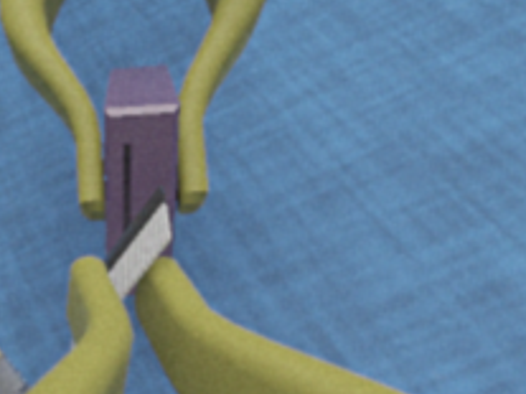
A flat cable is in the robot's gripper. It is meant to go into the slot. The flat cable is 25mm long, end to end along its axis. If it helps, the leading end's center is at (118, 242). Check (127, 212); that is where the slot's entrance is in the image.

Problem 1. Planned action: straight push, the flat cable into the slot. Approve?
Not yet. Roll the flat cable 33.5 degrees counterclockwise, as seen from its back end. Move the flat cable 1.5 mm right and 3.5 mm toward the camera. Then slide it straight in.
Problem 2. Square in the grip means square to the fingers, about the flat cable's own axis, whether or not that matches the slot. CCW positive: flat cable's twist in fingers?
-26.3°
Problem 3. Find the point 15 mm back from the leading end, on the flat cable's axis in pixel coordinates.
(117, 276)
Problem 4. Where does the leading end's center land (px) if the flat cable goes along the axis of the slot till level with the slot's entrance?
(119, 227)
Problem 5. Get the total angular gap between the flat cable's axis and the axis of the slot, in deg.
0.0 degrees
